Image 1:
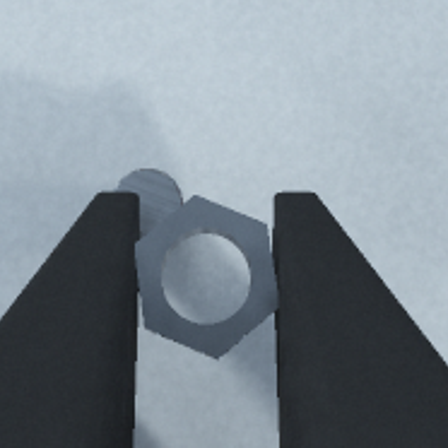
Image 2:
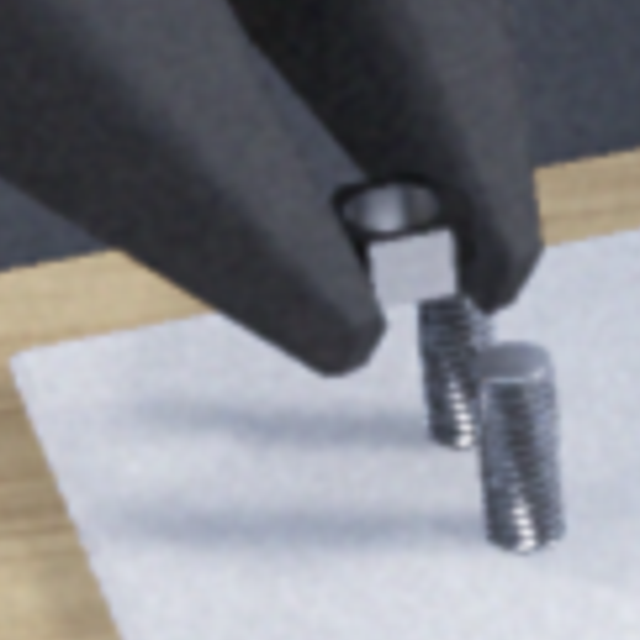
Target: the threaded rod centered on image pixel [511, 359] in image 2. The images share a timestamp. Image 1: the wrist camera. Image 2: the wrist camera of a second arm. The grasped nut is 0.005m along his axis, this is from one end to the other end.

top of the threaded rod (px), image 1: (146, 205)
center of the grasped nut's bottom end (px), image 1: (206, 279)
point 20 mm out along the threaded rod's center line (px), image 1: (135, 173)
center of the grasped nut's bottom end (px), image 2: (399, 273)
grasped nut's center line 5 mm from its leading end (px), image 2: (393, 209)
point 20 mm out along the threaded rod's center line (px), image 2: (491, 101)
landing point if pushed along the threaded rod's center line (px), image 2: (406, 352)
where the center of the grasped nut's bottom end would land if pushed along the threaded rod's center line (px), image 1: (206, 285)

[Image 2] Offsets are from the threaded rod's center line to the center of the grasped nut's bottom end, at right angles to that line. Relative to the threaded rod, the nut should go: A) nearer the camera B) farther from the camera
A

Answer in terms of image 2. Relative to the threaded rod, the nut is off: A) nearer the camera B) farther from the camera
B

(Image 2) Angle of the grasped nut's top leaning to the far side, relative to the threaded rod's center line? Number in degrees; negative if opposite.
0

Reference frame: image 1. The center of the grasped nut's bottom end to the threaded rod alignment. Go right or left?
left
